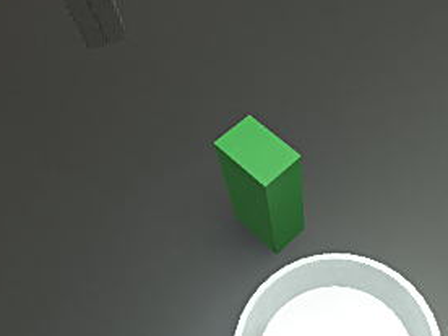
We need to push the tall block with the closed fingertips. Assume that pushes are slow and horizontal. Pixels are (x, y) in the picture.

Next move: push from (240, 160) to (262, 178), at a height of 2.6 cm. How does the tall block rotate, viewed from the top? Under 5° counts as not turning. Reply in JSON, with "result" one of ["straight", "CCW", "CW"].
{"result": "CW"}
